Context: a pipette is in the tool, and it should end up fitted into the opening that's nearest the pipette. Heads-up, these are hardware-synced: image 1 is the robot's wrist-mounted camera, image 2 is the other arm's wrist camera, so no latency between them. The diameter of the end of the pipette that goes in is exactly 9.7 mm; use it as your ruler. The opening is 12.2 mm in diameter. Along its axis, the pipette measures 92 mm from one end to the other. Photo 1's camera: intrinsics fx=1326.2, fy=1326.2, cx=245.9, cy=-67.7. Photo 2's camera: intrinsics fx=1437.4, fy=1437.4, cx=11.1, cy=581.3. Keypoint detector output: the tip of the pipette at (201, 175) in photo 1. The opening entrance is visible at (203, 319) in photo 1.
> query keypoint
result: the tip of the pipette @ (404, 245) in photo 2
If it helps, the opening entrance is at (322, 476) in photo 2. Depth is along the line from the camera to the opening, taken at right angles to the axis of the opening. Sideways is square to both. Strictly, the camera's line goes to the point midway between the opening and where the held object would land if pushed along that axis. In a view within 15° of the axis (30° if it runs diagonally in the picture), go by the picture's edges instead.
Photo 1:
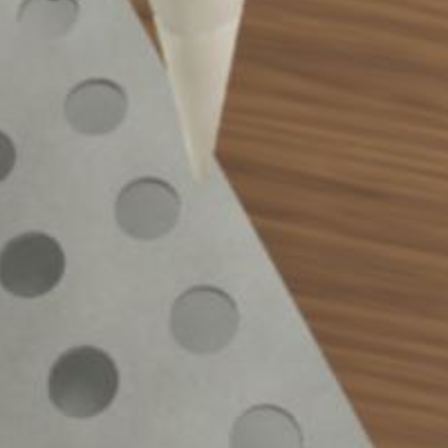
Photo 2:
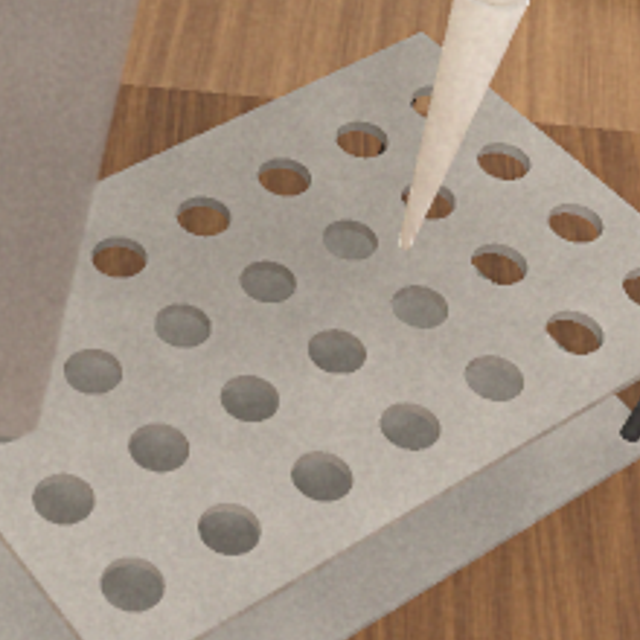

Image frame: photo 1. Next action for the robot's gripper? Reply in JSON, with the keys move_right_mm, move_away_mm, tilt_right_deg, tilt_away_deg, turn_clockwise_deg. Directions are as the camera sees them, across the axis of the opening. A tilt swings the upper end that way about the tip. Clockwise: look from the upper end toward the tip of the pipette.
{"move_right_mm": 0.2, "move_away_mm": -0.4, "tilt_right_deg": 0, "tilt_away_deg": 0, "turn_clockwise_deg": 0}
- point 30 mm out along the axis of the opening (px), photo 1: (203, 261)
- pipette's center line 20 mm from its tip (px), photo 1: (199, 110)
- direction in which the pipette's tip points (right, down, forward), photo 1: [-0.02, 0.55, 0.84]
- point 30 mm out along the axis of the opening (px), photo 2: (355, 379)
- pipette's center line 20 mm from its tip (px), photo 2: (438, 147)
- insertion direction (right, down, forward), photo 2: [-0.02, 0.52, 0.86]
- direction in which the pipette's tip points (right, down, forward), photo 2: [-0.02, 0.52, 0.85]
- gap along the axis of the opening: 0.0633 m
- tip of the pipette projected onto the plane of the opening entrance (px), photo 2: (324, 475)
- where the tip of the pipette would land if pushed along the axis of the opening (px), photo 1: (203, 317)
